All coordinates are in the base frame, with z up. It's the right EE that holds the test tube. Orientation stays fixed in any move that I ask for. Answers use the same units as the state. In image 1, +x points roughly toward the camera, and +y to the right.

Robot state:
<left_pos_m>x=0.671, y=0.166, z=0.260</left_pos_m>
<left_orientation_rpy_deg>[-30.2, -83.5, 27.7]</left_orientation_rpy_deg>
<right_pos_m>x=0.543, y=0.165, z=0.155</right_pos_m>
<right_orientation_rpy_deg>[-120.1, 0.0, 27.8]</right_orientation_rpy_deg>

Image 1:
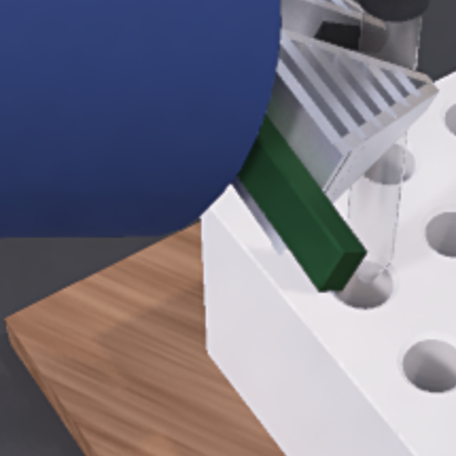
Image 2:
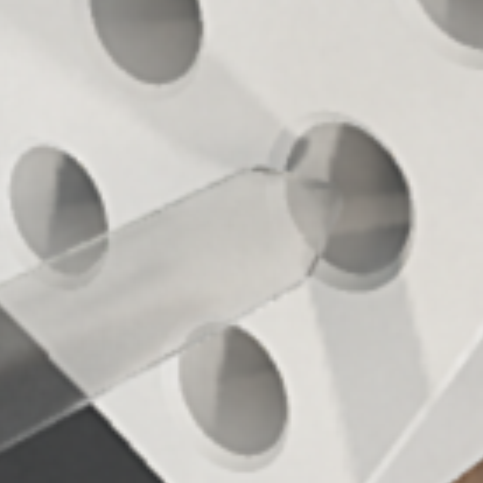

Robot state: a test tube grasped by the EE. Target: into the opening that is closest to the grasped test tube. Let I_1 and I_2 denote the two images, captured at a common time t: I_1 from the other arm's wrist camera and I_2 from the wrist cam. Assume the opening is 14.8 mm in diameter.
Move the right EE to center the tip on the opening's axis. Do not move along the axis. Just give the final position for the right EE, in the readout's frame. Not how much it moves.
x=0.544, y=0.164, z=0.155
